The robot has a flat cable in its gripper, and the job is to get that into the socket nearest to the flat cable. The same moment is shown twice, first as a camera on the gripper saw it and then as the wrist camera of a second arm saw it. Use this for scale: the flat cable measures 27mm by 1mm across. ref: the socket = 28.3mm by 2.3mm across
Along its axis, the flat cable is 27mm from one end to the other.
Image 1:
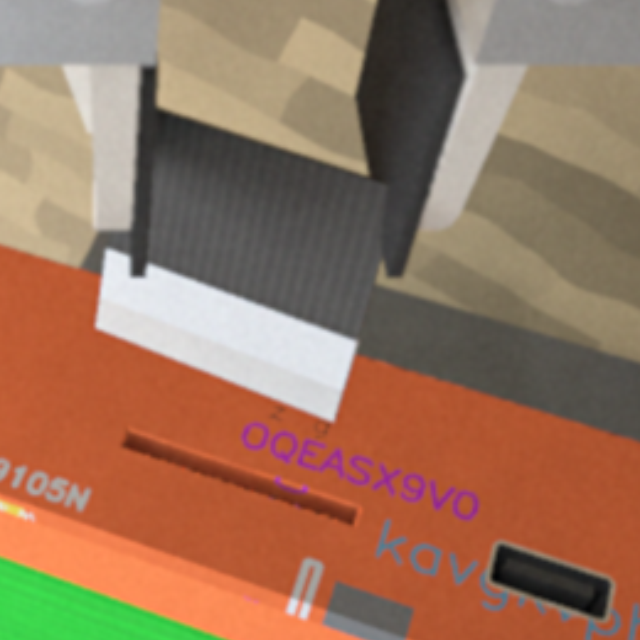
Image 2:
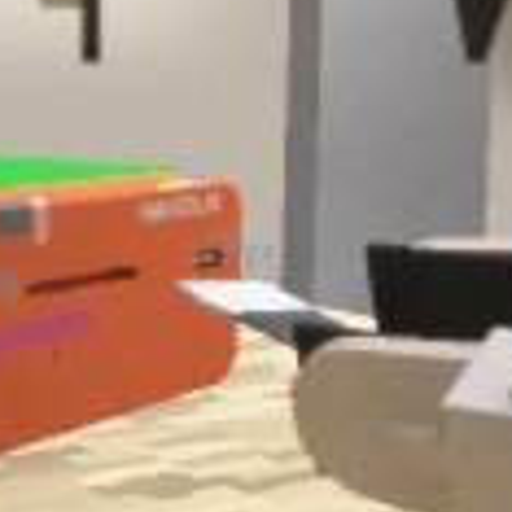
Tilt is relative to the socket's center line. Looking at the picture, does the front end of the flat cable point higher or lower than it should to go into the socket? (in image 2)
higher
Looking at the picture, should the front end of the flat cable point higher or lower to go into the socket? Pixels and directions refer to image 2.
lower
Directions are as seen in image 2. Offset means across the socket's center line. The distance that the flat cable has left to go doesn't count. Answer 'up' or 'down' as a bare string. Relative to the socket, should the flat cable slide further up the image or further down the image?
down
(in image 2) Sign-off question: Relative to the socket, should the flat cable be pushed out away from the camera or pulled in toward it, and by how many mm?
In toward the camera, 4 mm
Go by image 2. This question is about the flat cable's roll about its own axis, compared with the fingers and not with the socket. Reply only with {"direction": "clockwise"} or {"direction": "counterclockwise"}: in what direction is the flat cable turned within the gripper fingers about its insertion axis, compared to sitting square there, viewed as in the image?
{"direction": "clockwise"}
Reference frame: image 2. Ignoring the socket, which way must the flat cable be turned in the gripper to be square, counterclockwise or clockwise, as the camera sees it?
It must be turned counterclockwise in the gripper.
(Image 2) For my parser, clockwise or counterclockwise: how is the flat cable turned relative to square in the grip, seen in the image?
clockwise
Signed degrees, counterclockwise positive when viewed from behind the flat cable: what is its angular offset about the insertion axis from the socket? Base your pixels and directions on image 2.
-7
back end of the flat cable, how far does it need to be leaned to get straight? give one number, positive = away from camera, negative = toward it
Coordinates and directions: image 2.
-4°
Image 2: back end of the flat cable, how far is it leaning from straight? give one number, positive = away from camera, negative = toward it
+4°
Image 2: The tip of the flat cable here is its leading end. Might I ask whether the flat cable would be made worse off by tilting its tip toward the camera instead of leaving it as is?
Yes
